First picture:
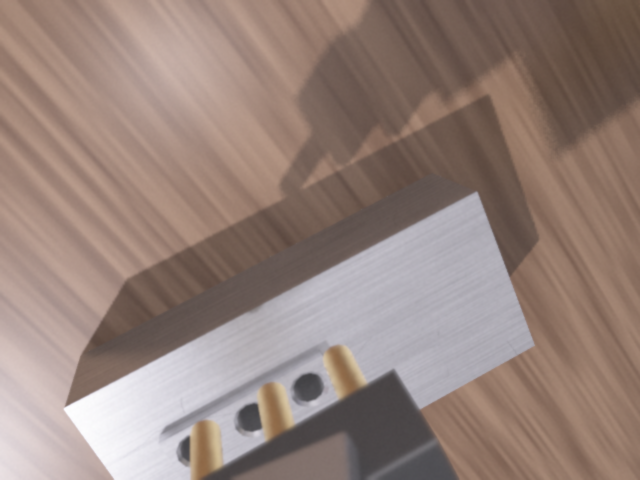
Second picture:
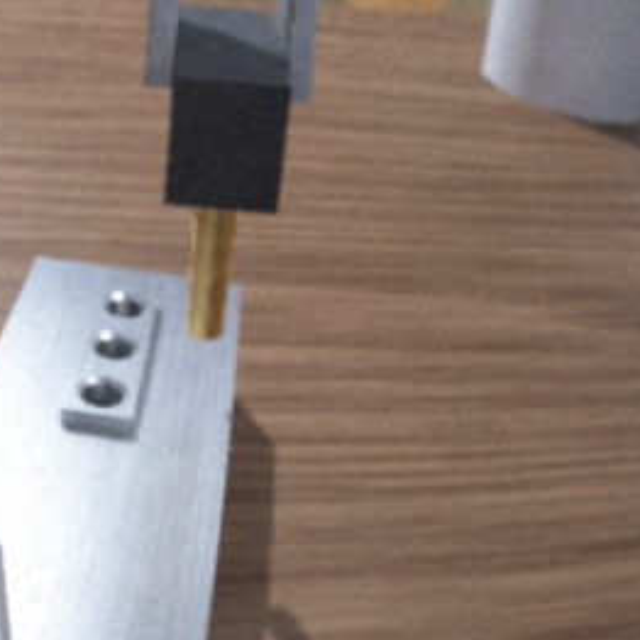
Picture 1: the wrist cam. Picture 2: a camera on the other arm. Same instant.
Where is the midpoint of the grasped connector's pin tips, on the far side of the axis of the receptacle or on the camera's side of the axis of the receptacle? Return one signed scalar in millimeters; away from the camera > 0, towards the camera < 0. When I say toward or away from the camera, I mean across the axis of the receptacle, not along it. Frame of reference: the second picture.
-8
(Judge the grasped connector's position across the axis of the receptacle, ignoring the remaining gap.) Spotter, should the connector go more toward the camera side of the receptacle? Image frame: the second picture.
No
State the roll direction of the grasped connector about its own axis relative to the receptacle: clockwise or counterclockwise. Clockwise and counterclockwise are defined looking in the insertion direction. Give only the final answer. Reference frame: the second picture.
counterclockwise
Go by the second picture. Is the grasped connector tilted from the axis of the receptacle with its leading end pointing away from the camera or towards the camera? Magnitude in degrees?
towards, 2.6 degrees
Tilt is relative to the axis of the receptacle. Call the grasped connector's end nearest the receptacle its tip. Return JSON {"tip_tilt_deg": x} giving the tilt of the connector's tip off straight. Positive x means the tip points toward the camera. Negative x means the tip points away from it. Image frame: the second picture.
{"tip_tilt_deg": 2.6}
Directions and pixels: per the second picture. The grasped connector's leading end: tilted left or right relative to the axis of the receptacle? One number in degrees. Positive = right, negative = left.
+1.2
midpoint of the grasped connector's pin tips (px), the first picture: x=271, y=395
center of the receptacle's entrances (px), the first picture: x=253, y=419
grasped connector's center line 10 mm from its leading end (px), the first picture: x=280, y=431
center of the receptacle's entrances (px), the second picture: x=114, y=345
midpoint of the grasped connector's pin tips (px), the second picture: x=205, y=286
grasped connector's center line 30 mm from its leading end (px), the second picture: x=225, y=75
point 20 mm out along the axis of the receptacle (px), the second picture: x=125, y=230
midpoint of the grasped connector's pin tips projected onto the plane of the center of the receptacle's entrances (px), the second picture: x=190, y=384
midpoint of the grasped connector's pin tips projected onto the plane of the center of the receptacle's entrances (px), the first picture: x=257, y=350
